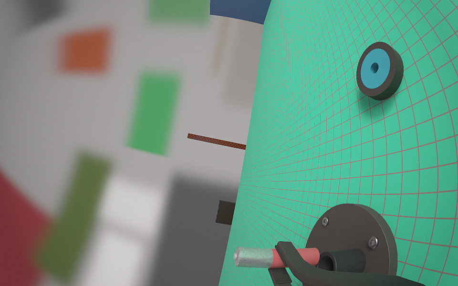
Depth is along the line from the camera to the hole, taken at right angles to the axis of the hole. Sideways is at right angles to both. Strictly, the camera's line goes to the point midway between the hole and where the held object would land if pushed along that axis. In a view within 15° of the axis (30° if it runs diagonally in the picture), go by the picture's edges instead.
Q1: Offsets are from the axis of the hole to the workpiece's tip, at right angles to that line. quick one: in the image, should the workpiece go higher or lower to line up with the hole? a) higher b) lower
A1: b

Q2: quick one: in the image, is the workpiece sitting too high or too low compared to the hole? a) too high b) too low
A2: a

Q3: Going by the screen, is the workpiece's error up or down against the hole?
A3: The error is up on the screen.

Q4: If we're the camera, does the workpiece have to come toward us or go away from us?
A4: toward us

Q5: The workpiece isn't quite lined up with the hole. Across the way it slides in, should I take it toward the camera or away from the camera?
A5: toward

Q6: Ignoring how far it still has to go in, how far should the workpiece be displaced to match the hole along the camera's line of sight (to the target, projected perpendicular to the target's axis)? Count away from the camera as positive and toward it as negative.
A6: -8.1 mm
